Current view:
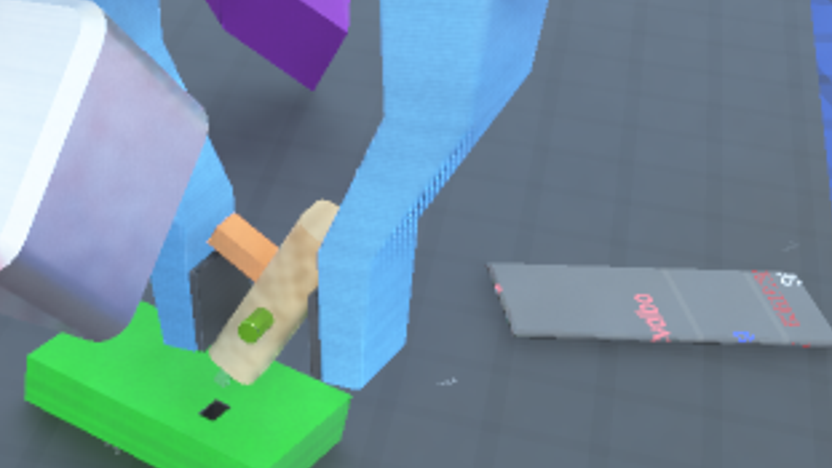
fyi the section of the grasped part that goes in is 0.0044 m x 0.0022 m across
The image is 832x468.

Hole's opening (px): [214, 410]
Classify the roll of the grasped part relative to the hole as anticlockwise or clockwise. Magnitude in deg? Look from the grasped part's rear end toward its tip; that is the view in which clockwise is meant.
Hard to tell from this view: probably between 15 degrees clockwise and 24 degrees anticlockwise. A closer look or another angle would help.
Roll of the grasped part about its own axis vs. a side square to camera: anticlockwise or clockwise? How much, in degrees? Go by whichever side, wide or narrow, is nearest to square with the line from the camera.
Unclear from this view: somewhere between 39 degrees clockwise and 0 degrees. I'd look again from closer, or from another side.
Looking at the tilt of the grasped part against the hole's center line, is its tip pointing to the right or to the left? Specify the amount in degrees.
Left, 19 degrees
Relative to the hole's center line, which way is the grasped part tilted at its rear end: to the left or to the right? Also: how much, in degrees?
Right, 19 degrees
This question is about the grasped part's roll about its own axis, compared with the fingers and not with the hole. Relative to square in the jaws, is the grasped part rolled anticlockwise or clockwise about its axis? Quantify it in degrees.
Unclear from this view: probably between 24 degrees clockwise and 15 degrees anticlockwise. I'd look again from closer, or from another side.
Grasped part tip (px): [224, 377]
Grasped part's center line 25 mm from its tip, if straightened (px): [249, 238]
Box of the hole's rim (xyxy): [198, 400, 230, 420]
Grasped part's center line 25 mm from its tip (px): [302, 270]
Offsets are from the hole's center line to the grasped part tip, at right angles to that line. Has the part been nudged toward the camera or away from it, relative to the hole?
Away from it
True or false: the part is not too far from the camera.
False
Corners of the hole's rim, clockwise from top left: [198, 413], [216, 400], [230, 406], [213, 420]
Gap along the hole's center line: 5.6 mm
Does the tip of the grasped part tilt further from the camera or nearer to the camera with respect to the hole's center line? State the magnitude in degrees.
Further, 10 degrees
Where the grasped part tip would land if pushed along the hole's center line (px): [219, 406]
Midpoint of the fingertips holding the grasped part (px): [280, 342]
